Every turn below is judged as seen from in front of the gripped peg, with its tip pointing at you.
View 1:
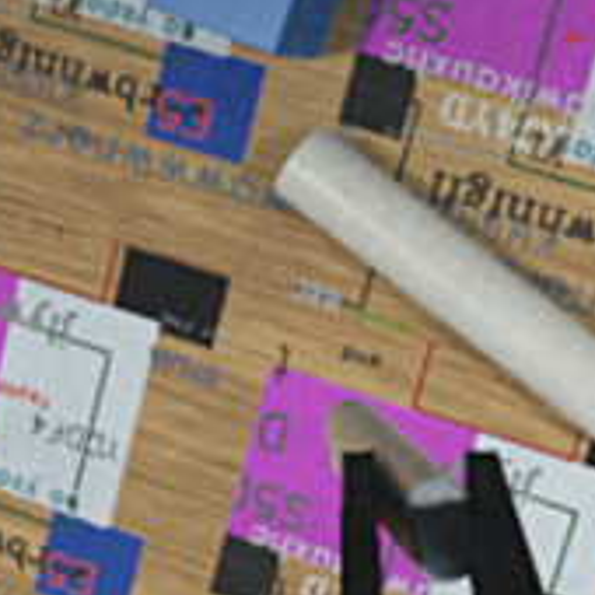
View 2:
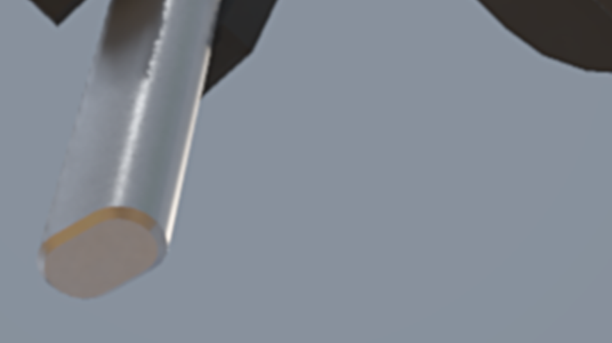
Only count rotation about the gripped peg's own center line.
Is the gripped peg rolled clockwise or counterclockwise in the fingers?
Clockwise
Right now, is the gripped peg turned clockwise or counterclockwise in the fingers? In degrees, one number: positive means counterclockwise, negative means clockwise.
-10
